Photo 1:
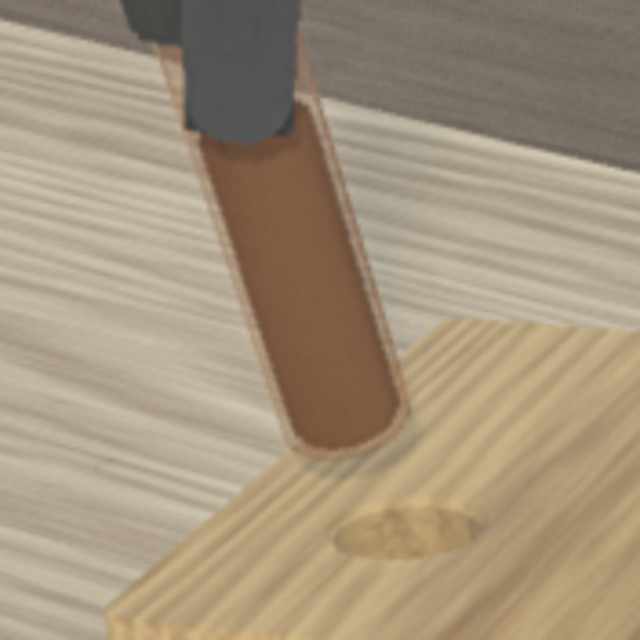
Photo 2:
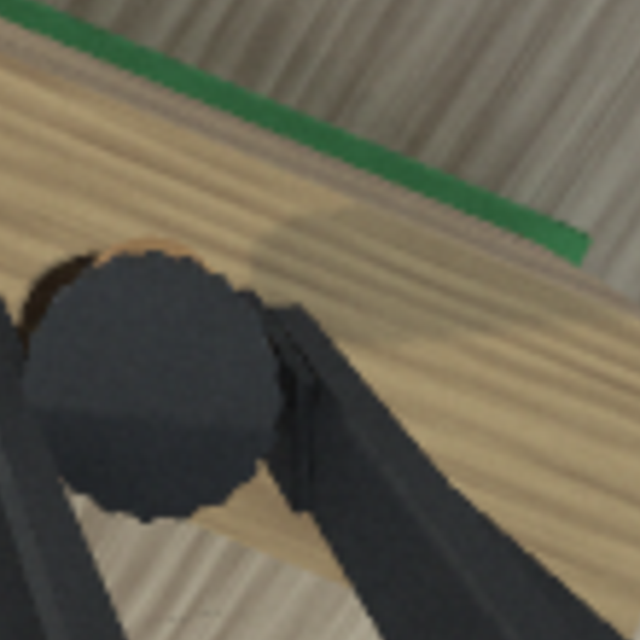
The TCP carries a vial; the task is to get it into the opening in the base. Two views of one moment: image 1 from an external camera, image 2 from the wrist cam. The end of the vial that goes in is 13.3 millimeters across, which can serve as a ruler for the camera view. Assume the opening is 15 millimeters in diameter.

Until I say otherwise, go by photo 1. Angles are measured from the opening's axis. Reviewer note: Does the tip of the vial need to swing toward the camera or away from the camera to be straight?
The tip needs to swing 12° toward the camera.
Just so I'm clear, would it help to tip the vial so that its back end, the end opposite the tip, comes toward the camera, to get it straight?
No
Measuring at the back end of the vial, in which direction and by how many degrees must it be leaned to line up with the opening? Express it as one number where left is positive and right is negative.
-10°
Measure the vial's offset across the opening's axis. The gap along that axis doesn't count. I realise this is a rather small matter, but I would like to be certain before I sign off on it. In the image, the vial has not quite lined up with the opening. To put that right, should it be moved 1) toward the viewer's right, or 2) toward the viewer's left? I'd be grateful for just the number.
1
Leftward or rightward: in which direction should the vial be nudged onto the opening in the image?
Rightward
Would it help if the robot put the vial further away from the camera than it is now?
No
